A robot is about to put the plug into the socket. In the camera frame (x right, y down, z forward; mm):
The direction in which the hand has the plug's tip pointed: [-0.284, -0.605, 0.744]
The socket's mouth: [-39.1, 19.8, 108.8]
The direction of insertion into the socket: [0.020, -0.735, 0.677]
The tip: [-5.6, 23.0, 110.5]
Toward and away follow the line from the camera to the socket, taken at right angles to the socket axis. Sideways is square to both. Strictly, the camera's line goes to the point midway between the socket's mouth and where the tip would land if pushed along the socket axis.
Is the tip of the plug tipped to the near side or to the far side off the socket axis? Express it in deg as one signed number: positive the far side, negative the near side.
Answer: 12

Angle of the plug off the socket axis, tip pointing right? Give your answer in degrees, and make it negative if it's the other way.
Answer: -15

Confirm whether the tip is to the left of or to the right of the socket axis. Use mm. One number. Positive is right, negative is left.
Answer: 33
